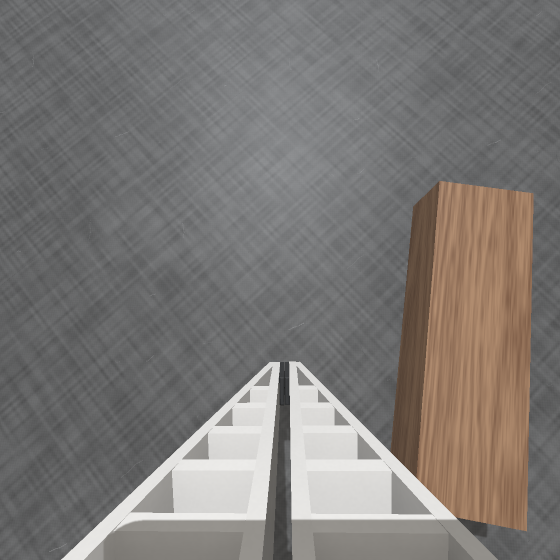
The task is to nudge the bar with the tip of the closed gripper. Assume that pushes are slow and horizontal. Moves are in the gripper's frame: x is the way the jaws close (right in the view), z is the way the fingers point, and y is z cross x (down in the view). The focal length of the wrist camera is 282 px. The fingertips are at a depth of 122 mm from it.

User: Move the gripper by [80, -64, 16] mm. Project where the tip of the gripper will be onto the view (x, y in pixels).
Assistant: [456, 225]

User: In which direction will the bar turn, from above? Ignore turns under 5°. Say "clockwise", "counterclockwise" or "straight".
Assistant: clockwise

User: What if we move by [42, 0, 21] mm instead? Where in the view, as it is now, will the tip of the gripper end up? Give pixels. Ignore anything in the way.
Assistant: [368, 356]
